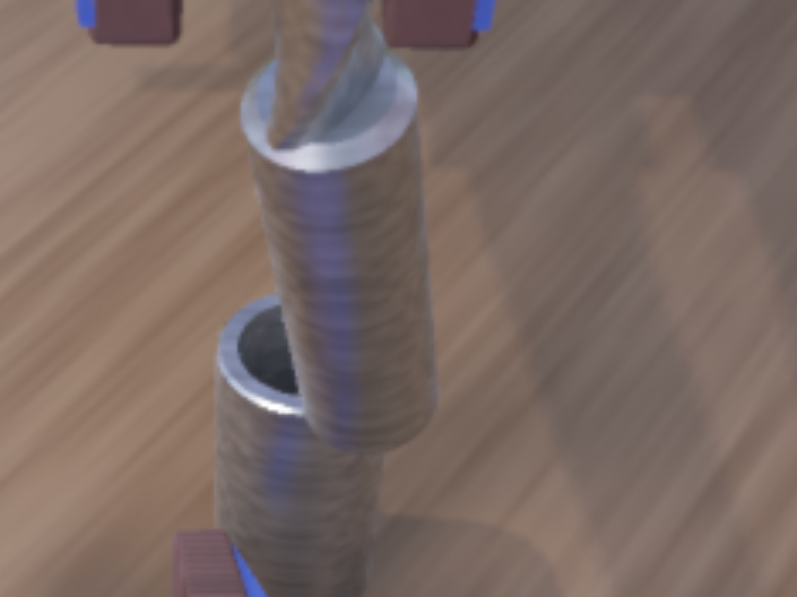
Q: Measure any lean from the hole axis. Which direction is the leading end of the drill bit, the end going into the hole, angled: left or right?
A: right

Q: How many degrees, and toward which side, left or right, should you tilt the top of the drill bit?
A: 8.2 degrees, right

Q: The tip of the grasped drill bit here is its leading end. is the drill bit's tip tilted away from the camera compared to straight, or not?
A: yes

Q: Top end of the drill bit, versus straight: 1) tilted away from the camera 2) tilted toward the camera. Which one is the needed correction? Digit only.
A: 1

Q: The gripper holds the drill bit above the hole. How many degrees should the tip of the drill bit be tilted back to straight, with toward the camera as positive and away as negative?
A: +13.6°

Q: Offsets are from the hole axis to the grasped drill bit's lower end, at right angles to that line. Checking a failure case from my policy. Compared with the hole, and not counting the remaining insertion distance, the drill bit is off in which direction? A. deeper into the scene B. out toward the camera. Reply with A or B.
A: B

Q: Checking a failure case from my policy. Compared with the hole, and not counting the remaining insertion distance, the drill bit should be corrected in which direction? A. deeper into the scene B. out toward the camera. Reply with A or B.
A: A

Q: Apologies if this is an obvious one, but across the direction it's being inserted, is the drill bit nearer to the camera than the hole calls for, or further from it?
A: nearer

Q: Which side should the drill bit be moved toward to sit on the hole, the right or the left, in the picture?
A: left

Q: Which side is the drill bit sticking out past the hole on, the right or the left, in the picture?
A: right

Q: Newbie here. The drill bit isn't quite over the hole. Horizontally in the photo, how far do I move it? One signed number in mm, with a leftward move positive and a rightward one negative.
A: +6.5 mm
